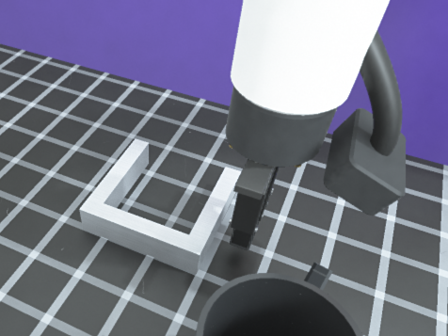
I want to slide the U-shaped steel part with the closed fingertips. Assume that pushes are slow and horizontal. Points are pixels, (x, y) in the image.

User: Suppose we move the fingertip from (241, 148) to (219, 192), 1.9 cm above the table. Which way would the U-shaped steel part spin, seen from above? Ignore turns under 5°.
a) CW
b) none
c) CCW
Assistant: a
